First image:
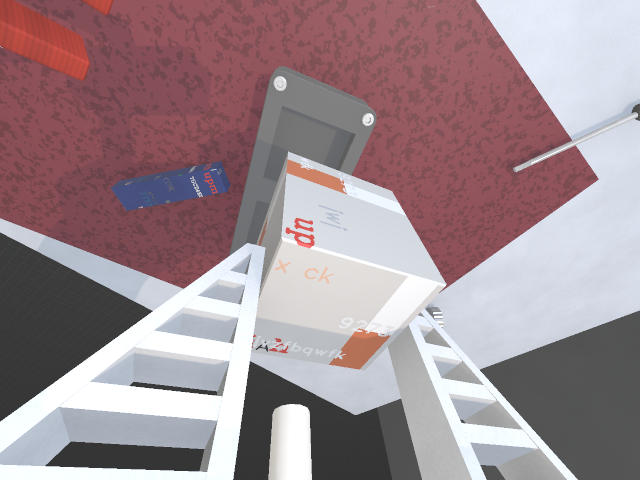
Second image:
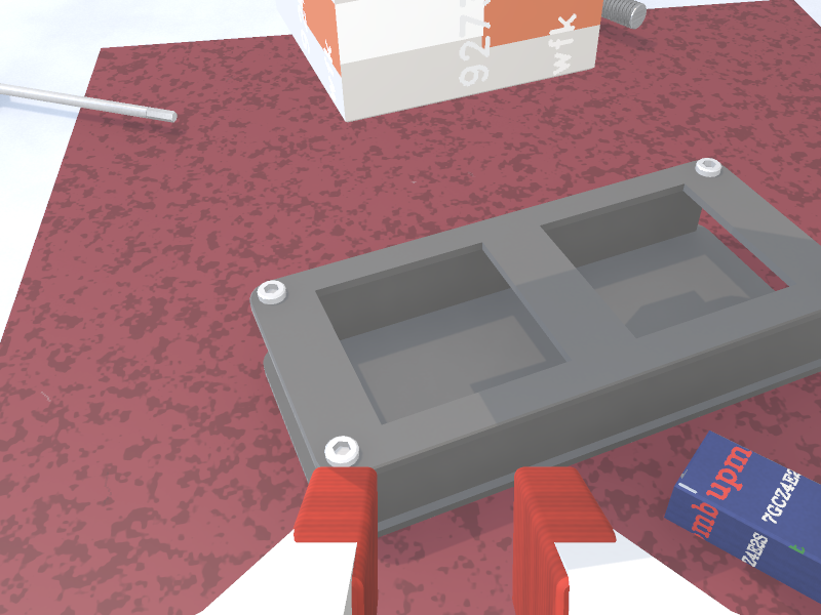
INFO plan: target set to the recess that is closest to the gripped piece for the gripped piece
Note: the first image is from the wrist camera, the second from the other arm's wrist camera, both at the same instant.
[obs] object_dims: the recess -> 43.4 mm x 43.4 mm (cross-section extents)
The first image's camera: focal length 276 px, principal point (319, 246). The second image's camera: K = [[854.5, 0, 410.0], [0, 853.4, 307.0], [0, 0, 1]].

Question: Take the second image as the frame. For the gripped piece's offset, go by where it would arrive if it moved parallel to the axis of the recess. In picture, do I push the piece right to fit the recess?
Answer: Yes
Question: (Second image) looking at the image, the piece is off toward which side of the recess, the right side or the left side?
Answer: the left side
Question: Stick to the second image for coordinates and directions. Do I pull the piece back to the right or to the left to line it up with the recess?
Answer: right
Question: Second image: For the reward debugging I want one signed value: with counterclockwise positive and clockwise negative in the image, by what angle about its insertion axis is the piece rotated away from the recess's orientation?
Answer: -2°
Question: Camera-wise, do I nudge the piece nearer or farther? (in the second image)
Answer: nearer
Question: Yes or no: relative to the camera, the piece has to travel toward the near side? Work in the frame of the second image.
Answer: Yes
